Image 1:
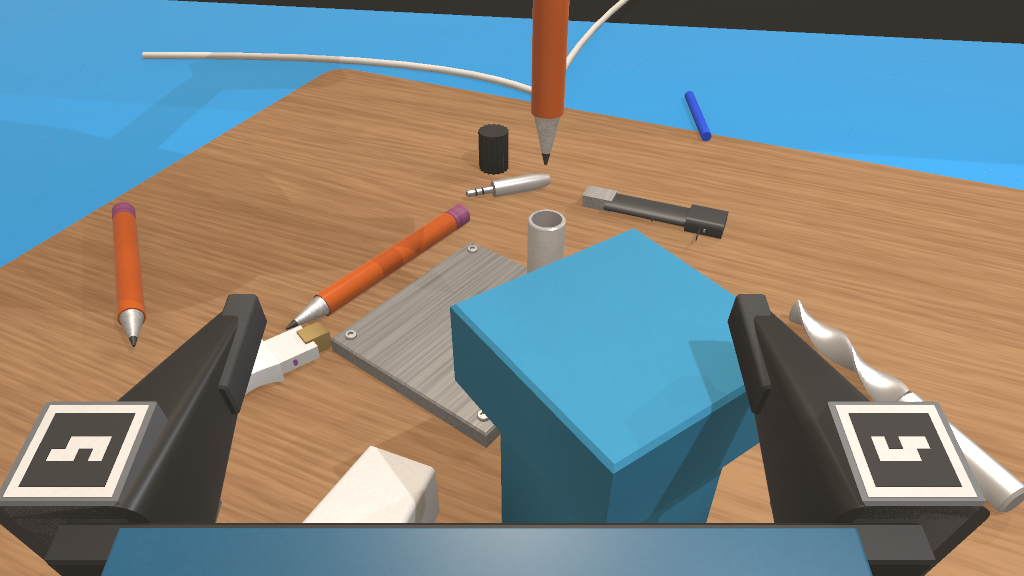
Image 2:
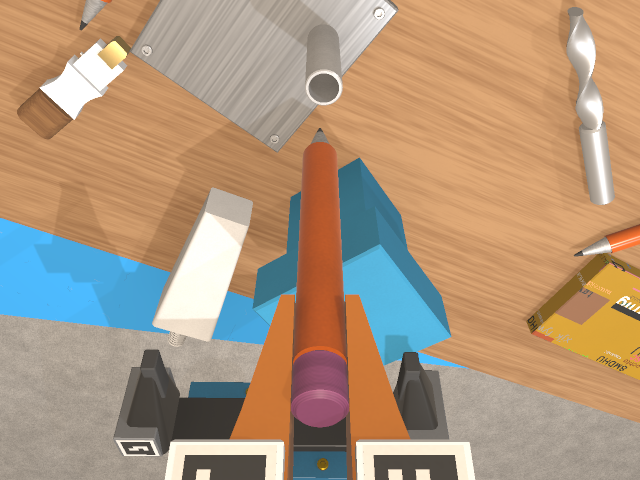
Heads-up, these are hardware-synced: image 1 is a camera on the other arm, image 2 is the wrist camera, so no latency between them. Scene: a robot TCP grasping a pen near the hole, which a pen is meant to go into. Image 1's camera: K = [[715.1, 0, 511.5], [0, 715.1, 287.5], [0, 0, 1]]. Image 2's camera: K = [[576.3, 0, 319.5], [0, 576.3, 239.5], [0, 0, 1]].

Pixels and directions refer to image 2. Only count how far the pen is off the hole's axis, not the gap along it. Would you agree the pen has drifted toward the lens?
No

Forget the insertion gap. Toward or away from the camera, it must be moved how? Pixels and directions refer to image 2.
Toward the camera

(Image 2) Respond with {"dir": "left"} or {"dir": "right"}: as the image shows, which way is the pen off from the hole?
{"dir": "left"}

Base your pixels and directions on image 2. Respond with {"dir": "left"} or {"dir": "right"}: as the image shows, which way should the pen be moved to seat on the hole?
{"dir": "right"}

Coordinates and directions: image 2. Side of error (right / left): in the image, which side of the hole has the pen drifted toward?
Left
